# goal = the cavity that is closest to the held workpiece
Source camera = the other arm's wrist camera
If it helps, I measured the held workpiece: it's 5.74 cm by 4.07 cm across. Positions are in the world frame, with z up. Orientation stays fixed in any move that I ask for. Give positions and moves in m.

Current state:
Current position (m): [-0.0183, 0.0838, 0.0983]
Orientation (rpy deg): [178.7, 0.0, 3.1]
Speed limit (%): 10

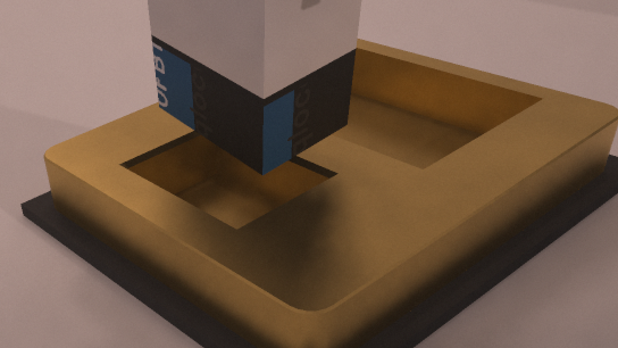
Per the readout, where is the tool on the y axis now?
0.0838

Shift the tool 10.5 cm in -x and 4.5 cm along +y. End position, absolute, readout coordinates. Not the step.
[-0.1233, 0.1288, 0.0983]

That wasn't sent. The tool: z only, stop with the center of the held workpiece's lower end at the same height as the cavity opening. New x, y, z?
[-0.0183, 0.0838, 0.0836]
